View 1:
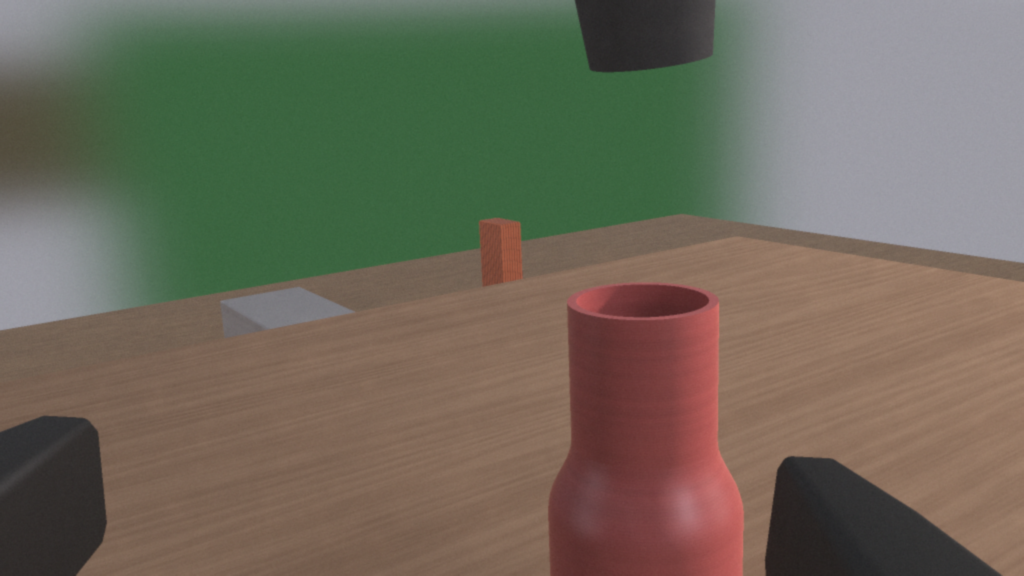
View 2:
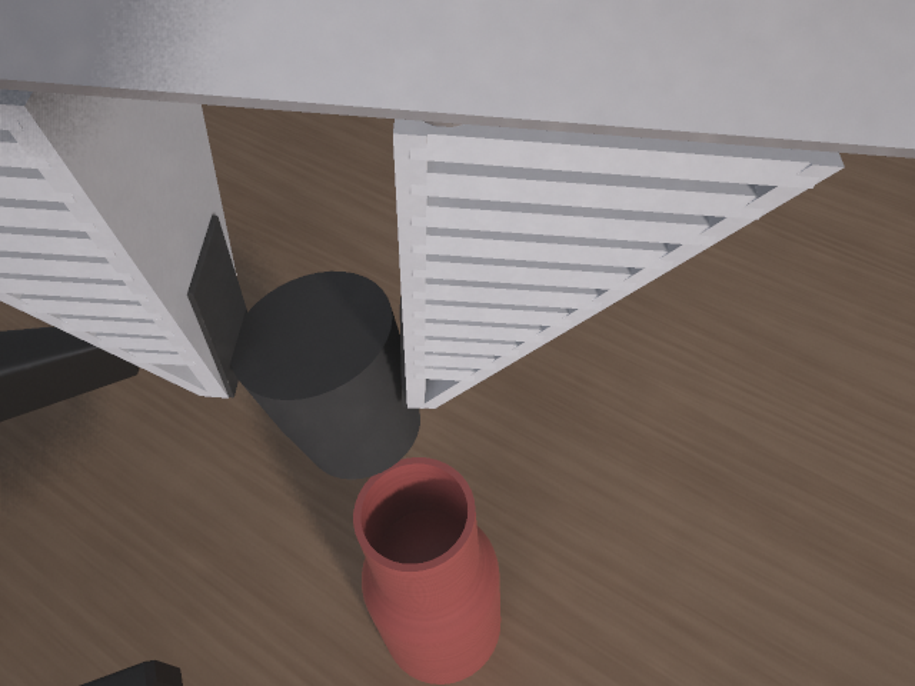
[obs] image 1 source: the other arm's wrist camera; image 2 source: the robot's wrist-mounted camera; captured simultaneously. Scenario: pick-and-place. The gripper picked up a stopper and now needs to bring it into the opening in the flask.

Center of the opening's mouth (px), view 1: [642, 299]
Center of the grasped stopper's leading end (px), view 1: [650, 61]
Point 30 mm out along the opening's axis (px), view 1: [640, 132]
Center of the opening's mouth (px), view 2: [414, 511]
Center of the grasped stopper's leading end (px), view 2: [363, 427]
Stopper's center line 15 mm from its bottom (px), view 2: [335, 376]
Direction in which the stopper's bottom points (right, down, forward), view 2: [0.17, 0.62, 0.77]
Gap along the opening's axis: 42.0 mm
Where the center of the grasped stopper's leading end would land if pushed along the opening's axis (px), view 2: [394, 524]
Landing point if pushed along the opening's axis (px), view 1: [652, 306]

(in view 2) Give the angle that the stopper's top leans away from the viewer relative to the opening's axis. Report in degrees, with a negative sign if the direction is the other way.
5

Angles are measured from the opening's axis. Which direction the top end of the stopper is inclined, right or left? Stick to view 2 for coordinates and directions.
It is inclined to the left.

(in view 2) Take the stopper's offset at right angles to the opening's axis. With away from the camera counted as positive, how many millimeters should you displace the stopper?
1.4 mm

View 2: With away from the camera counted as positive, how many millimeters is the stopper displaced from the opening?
-1.4 mm

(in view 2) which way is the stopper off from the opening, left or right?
left

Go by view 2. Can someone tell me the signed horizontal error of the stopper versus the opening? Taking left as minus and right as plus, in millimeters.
-4.9 mm
